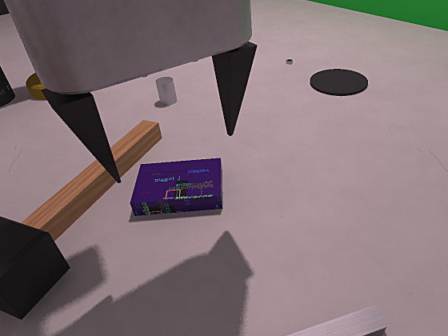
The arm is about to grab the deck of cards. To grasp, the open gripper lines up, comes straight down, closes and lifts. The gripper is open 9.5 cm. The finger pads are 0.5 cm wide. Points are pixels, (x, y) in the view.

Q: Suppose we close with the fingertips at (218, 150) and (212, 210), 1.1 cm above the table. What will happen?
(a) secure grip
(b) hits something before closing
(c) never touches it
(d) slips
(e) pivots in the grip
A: a
